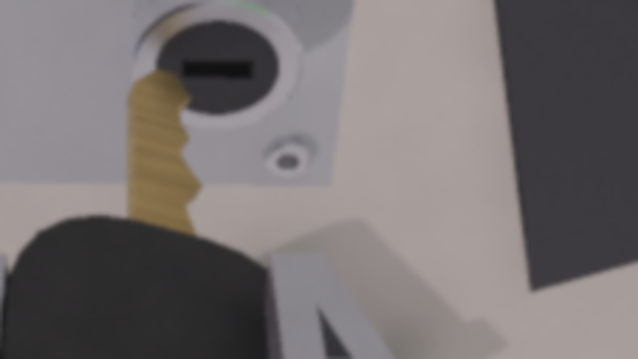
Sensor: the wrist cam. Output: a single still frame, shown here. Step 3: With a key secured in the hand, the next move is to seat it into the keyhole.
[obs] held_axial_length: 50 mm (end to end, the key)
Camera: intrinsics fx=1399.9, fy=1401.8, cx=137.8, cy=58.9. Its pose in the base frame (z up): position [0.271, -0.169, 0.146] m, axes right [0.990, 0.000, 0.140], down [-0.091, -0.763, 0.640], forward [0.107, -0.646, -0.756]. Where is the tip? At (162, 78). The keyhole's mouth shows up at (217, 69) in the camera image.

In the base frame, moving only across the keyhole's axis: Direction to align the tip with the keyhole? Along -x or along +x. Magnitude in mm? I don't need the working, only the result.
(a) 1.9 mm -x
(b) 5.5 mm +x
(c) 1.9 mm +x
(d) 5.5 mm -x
b
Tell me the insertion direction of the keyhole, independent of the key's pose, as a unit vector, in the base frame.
[0.16, 0.00, -0.99]
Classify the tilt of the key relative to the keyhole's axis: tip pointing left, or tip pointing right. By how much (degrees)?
left, 1.1°
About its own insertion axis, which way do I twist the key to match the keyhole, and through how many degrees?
Counterclockwise, through 20.5 degrees.
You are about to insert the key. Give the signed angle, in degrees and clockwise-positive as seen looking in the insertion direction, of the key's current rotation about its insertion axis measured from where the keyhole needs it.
+20.5°
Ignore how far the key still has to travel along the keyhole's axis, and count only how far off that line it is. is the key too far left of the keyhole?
yes
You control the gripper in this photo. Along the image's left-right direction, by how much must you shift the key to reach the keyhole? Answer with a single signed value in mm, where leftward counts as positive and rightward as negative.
-5.5 mm
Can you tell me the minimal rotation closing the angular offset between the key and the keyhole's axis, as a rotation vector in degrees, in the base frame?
[2, -1, 0]
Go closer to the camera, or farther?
Farther.
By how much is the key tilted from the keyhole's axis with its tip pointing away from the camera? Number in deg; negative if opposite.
1.7
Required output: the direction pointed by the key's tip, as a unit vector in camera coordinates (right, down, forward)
[0.00, -0.62, 0.78]
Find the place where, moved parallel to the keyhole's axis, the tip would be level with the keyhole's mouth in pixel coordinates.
(162, 58)
